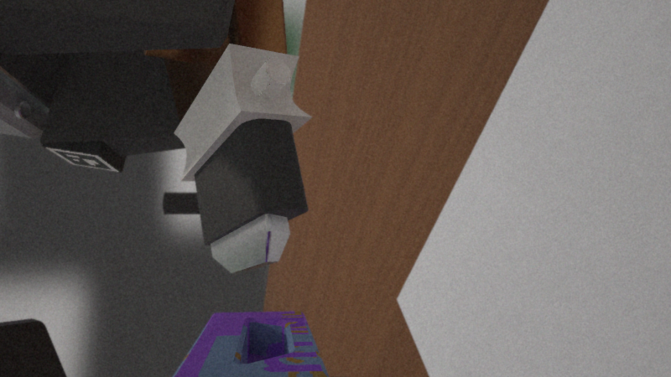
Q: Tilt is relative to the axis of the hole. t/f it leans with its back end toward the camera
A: false
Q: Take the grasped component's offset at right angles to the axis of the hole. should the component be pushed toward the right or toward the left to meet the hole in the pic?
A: toward the right
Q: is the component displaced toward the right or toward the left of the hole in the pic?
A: toward the left
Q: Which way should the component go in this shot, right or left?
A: It should go right.
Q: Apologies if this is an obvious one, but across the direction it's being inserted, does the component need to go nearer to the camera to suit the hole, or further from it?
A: nearer
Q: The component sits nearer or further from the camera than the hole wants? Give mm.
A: Further, 6.6 mm.
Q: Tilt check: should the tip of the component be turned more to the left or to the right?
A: left
